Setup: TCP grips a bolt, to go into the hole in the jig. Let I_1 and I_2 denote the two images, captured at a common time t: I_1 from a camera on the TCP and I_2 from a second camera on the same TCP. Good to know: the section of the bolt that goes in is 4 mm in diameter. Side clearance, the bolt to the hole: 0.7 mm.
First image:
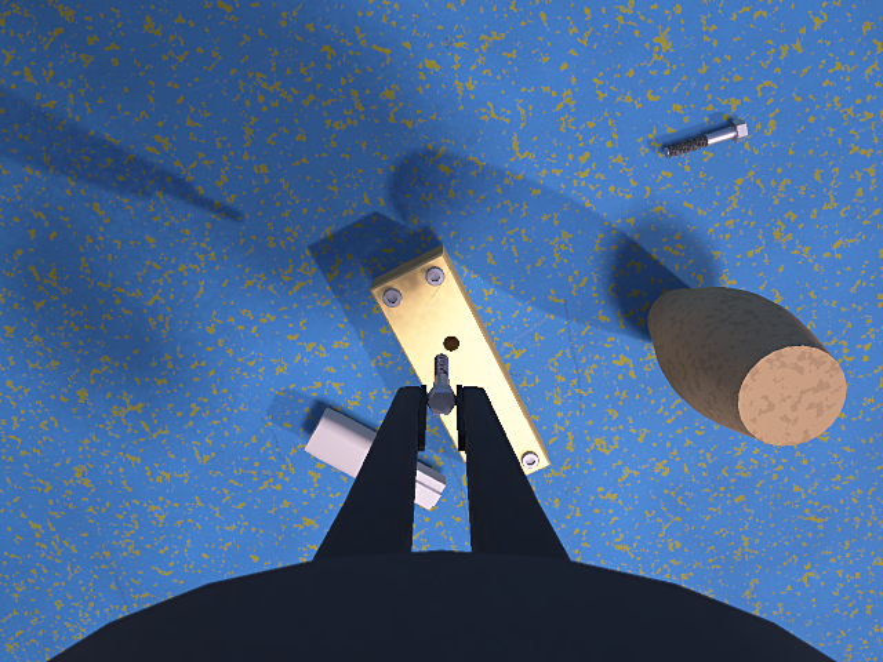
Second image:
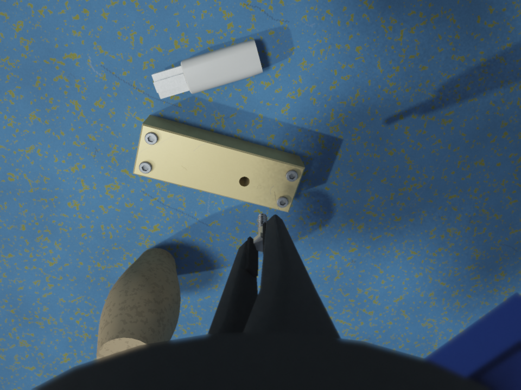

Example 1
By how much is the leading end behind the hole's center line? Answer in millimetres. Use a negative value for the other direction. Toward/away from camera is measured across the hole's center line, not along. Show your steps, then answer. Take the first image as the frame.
The first image: leading end at x=441, y=359, hole at x=451, y=343
The second image: leading end at x=262, y=217, hole at x=244, y=181
Let g be the gap along the axis, d the offset away from the first image's camera, and s the offset to the right in the first image
s ≈ -3.0 mm
In the first image it looks 4.2 mm out along the axis: 0.29 g + 0.96 d + 0.02 s = 4.2
In the second image it looks 15.6 mm out along the axis: 0.37 g - 0.66 d + 0.65 s = 15.6
Solving: g = 36.0 mm, d = -6.4 mm
So: -6.4
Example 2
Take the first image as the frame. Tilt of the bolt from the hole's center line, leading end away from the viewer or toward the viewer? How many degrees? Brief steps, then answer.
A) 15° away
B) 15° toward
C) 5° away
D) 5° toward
Leading end at x=441, y=359
20 mm back along its center line: x=441, y=393
If it were straight, that would be at x=441, y=386
The difference has a component of 7.0 px away from the viewer
At about 4.02 px/mm, that's 7.0 / 4.02 = 1.7 mm
Its rear end leans asin(1.7 / 20) = 5° that way, so its leading end points toward the viewer
So: D
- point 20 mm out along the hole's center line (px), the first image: x=452, y=363
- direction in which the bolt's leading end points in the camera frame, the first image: [0.00, -0.35, 0.94]
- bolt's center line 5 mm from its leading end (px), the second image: x=262, y=222
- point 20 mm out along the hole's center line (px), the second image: x=245, y=197
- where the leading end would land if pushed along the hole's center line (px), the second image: x=257, y=185
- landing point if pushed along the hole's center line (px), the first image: x=441, y=324
